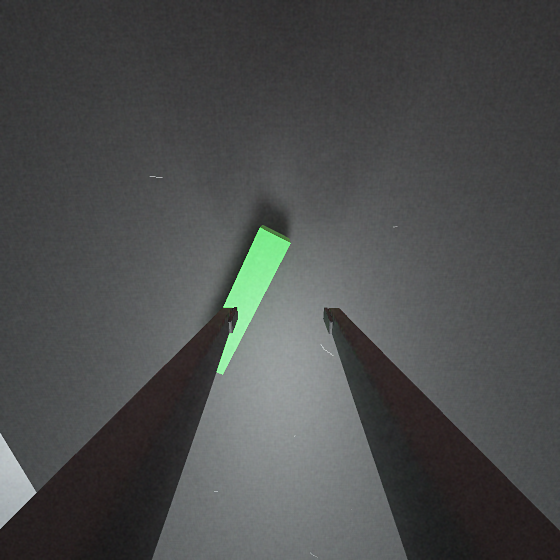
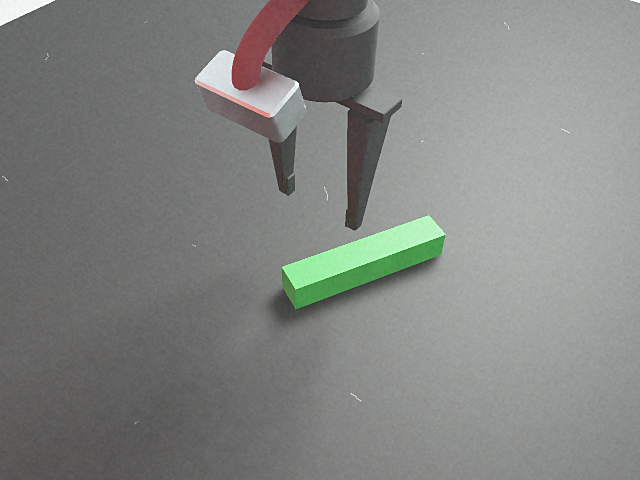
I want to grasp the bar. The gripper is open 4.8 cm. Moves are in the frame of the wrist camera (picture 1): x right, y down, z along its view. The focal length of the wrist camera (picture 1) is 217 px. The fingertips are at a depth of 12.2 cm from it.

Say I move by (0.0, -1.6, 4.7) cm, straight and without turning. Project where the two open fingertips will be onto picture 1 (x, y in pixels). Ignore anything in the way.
(250, 282) and (311, 283)

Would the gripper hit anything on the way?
Yes

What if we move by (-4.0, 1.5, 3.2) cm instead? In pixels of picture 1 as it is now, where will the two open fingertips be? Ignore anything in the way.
(190, 327) and (257, 327)

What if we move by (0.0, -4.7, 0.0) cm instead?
(238, 228) and (323, 228)

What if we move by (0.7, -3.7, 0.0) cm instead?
(250, 247) and (335, 247)
